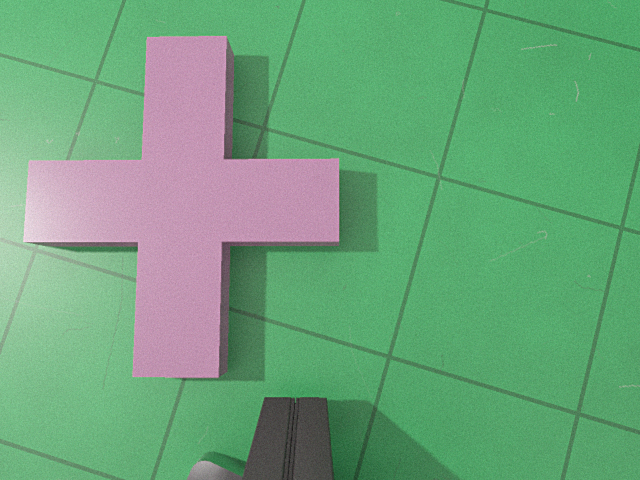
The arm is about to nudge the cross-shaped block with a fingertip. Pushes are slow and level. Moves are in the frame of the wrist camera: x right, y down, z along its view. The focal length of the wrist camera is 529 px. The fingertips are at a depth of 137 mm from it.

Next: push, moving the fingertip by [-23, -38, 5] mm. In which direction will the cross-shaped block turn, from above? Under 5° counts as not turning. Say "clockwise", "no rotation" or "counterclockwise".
clockwise
